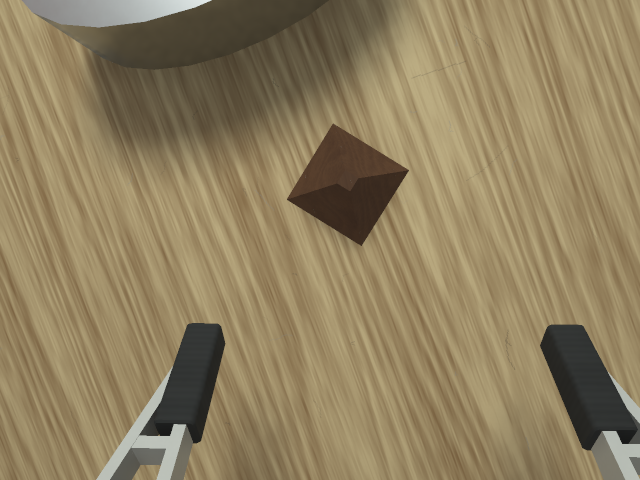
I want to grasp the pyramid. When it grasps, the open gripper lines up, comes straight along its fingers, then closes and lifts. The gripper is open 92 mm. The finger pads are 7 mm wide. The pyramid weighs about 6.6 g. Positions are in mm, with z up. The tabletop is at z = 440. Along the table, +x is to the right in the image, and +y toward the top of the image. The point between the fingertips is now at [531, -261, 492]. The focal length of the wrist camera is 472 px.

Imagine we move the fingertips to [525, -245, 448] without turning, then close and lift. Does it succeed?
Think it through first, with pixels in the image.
Open fingertips: [236, 264] and [478, 264]
Their height above the table: 8 mm
Way in: clear.
Between the pads: nothing. They close 10 mm short of it.
Answer: No

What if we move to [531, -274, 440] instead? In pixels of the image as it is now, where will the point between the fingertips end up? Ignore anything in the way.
[370, 334]

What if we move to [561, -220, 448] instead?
[451, 199]

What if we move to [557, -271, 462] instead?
[445, 343]

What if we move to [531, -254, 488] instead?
[379, 307]
